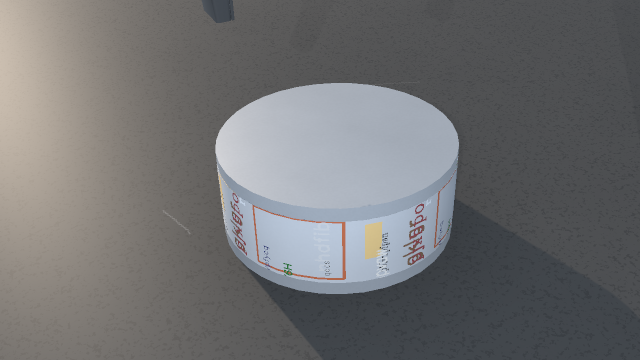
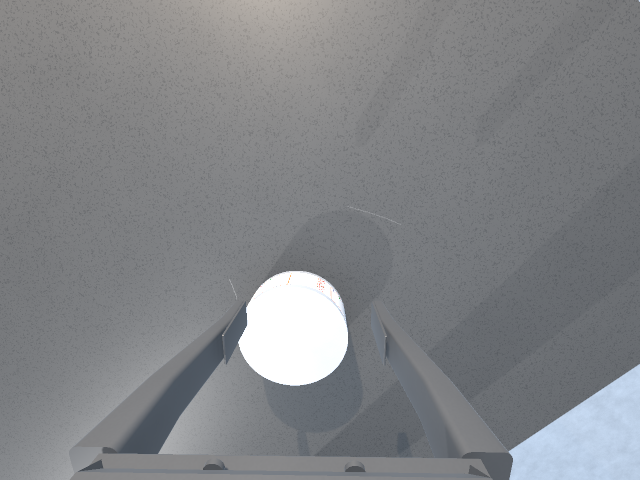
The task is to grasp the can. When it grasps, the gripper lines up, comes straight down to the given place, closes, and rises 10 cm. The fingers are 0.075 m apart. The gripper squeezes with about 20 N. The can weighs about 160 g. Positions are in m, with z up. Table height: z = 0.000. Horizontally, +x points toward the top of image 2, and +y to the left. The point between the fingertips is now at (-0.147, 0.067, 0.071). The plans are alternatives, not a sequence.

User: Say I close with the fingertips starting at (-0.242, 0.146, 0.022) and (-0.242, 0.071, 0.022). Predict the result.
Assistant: The fingers miss it, and close on air.

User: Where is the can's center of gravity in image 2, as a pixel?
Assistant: (295, 326)

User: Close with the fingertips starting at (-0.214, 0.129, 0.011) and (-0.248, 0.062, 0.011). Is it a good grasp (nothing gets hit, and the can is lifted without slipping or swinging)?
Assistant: No
